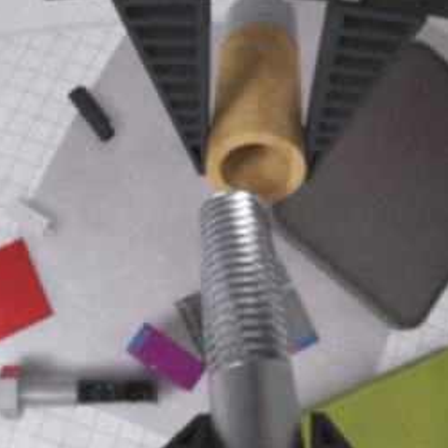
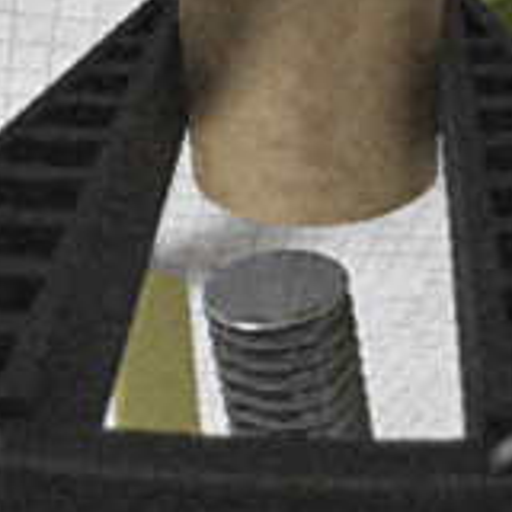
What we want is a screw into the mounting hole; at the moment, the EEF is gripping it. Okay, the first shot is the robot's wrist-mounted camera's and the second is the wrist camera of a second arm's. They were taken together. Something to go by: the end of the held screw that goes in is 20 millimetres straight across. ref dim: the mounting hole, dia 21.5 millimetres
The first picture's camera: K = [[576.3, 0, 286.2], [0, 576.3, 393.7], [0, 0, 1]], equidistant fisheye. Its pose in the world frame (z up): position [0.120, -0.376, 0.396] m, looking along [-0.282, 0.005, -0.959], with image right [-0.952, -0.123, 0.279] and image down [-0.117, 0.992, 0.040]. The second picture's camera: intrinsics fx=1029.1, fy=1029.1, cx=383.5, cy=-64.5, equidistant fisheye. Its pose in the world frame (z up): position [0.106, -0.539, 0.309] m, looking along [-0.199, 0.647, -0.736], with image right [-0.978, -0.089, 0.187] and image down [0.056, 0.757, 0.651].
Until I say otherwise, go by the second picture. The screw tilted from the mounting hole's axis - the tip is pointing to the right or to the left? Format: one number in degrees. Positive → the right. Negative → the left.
-5.7
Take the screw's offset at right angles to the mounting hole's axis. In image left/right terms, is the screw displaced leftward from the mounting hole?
Yes
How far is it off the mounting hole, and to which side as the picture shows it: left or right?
5.8 mm to the left
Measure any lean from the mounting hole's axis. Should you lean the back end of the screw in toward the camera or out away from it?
away
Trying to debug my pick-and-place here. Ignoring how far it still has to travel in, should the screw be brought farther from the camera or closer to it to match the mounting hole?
Closer
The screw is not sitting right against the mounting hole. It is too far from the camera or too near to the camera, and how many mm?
Too far from the camera, by 1.4 mm.
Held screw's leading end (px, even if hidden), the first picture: (232, 214)
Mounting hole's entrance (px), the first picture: (255, 170)
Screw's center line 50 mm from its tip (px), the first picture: (249, 366)
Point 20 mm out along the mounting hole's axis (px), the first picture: (254, 219)
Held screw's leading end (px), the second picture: (274, 282)
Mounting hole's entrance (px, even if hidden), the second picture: (315, 164)
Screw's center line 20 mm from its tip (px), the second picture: (297, 406)
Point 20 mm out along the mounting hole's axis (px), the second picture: (320, 301)
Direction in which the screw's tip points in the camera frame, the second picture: [-0.11, -0.98, -0.18]
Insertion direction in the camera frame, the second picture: [0.00, -0.97, -0.26]
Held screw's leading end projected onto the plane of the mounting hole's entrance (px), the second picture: (267, 160)
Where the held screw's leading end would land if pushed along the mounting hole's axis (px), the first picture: (235, 171)
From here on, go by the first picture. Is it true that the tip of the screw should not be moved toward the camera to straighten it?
No
